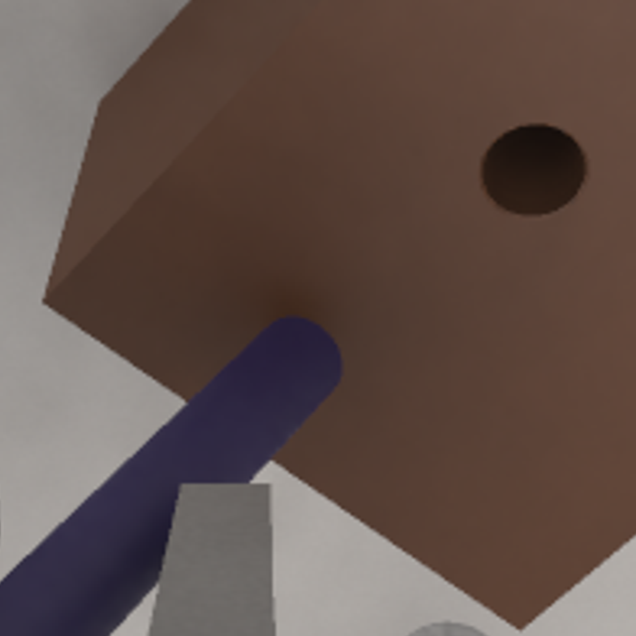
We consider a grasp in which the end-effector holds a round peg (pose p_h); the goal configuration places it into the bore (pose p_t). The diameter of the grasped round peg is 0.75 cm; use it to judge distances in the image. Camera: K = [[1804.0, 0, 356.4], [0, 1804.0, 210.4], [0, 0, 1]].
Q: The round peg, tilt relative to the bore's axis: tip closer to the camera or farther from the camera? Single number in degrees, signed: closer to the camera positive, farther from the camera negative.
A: -8
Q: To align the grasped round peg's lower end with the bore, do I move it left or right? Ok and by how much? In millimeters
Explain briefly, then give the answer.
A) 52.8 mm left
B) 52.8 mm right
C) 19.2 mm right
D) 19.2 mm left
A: Tip at [303, 355], bore at [534, 172]
Gap along the axis ≈ 2.5 mm
Pushed straight in, it lands at [304, 338]
Its miss has a component of 238.4 px left
Scale that way ≈ 12.39 px/mm
Offset = 238.4 / 12.39 = 19.2 mm
Answer: C
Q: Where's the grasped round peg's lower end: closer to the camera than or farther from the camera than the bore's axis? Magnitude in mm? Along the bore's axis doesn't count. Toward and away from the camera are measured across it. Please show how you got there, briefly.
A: Tip at [303, 355], bore at [534, 172]
Gap along the axis ≈ 2.5 mm
Pushed straight in, it lands at [304, 338]
Its miss has a component of 152.5 px farther from the camera
Scale that way ≈ 10.64 px/mm
Offset = 152.5 / 10.64 = 14.3 mm
Answer: farther, 14.3 mm
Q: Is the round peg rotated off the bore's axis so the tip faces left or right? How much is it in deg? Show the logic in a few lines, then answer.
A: Tip at [303, 355]
30 mm back along its center line: [119, 543]
If it were straight, that would be at [292, 604]
The difference has a component of 169.6 px left
At about 14.79 px/mm, that's 169.6 / 14.79 = 11.5 mm
Its rear end leans asin(11.5 / 30) = 23° that way, so its tip points right
Answer: right, 23°
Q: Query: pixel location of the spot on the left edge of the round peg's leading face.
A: [269, 350]
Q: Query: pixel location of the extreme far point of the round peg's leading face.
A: [304, 388]
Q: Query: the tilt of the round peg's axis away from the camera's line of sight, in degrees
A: 36°
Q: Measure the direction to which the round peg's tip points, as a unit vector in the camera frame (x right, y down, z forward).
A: [0.39, -0.36, 0.85]
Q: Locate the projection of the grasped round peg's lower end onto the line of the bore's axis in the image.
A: [536, 187]
